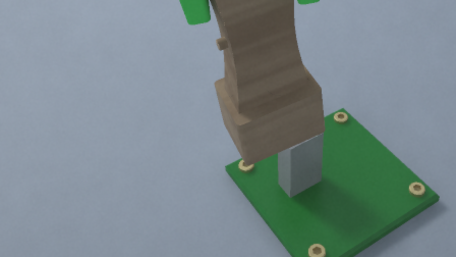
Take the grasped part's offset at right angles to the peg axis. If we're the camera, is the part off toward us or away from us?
toward us
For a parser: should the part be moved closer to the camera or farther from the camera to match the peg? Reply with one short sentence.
It should be moved farther from the camera.
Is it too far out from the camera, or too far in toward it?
Too far in toward the camera, 16.3 mm.
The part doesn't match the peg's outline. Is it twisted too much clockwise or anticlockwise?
clockwise
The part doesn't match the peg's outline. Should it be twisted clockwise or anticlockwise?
anticlockwise
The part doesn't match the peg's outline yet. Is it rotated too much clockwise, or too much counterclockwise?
It's rotated too much clockwise.
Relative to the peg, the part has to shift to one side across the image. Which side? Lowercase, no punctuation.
right
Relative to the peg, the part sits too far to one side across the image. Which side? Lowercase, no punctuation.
left
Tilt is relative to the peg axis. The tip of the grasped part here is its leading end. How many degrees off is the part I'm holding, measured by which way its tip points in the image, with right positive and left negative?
6°
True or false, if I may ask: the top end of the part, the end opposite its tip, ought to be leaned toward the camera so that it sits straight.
False
